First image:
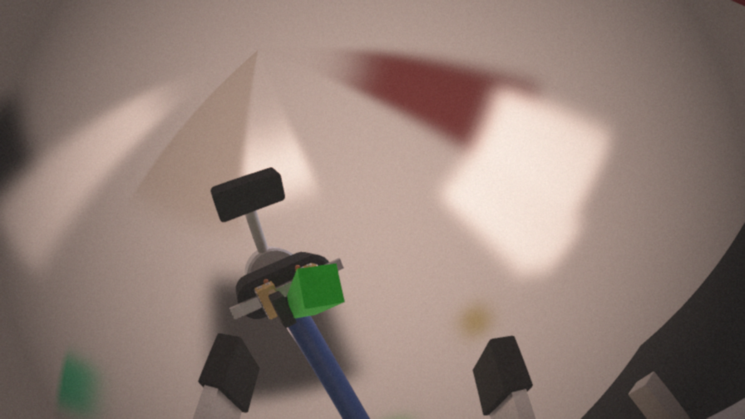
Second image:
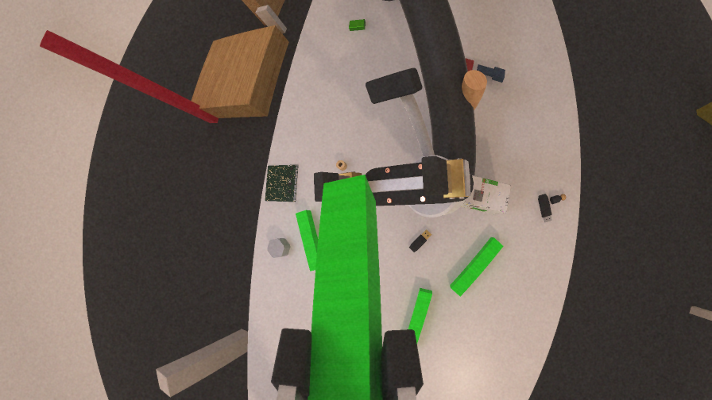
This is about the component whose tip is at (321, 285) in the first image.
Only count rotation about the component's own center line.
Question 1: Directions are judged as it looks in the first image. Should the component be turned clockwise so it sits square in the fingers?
no

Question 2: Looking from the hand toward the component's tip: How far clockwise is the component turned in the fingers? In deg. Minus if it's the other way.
-17

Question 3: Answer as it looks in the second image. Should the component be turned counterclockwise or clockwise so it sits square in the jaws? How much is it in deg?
clockwise, 17°
